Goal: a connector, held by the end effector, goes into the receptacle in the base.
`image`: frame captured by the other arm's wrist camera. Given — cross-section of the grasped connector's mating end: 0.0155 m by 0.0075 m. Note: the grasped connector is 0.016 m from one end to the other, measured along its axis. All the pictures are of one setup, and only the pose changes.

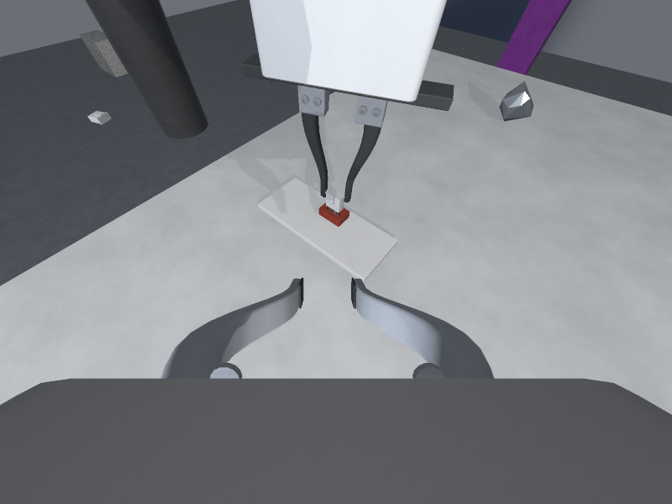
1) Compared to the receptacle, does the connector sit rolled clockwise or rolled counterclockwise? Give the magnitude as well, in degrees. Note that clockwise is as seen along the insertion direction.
0°

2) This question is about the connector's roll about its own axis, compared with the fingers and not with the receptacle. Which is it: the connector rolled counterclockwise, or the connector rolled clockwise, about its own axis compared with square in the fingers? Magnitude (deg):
23° clockwise

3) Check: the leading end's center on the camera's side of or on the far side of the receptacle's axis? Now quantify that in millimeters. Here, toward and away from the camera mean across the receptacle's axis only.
0.1 mm to the camera's side

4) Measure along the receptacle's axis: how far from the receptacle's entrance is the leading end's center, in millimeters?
3.9 mm

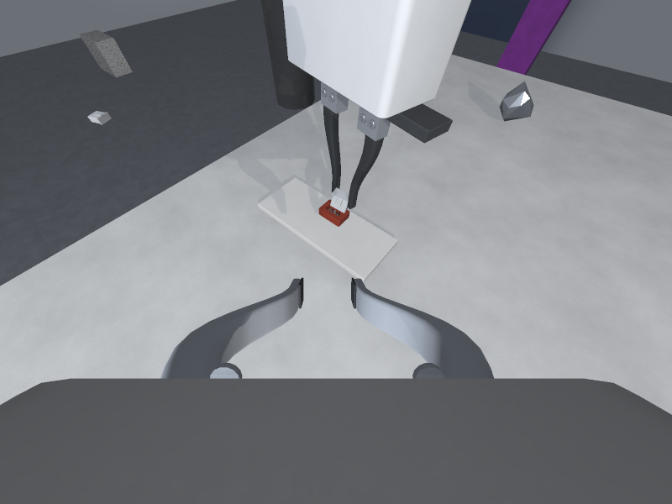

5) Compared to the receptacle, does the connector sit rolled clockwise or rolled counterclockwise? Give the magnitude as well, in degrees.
11° counterclockwise

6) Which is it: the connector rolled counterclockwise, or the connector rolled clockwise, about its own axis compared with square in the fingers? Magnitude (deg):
24° counterclockwise

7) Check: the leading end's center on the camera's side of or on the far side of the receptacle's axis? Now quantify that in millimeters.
0.9 mm to the far side

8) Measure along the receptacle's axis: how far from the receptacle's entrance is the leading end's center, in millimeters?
3.3 mm

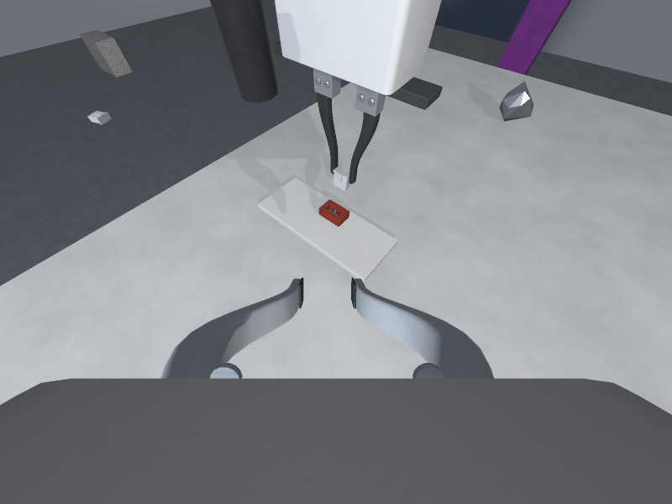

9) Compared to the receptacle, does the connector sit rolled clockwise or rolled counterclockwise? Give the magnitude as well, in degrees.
1° counterclockwise

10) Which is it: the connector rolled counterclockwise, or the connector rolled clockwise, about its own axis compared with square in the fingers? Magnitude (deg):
0°

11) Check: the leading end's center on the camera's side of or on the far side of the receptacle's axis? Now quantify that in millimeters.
32.6 mm to the far side

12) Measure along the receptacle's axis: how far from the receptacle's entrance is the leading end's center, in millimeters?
0.4 mm

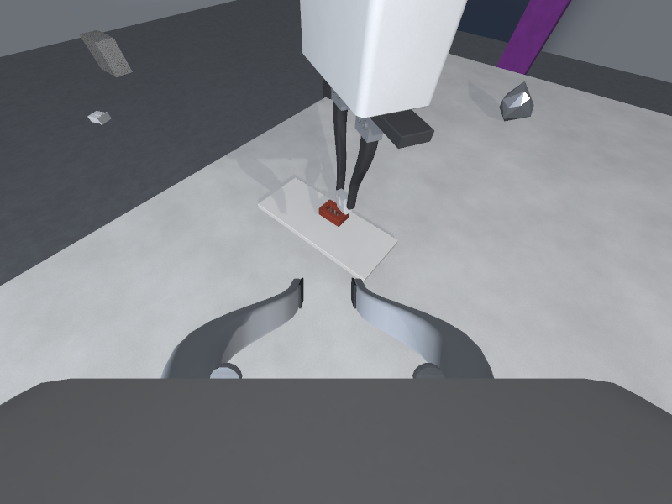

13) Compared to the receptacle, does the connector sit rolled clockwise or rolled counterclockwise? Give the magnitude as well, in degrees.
22° clockwise

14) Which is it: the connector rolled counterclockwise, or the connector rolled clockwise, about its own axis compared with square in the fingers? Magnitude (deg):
7° counterclockwise

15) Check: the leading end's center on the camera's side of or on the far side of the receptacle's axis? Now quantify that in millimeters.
2.1 mm to the camera's side

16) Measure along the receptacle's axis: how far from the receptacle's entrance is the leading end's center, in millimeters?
3.7 mm

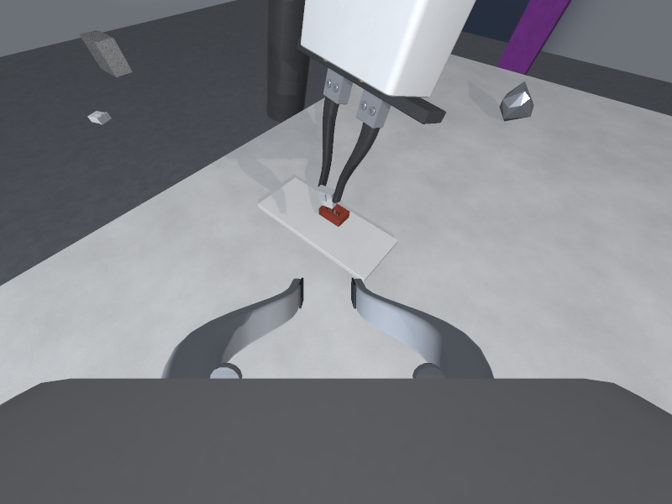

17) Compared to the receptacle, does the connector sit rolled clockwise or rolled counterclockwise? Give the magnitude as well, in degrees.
5° counterclockwise

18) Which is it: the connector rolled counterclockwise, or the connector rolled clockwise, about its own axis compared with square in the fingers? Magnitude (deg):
19° counterclockwise

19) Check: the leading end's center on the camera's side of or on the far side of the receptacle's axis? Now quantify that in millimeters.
4.6 mm to the far side

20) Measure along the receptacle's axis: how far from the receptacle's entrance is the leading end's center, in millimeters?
2.3 mm
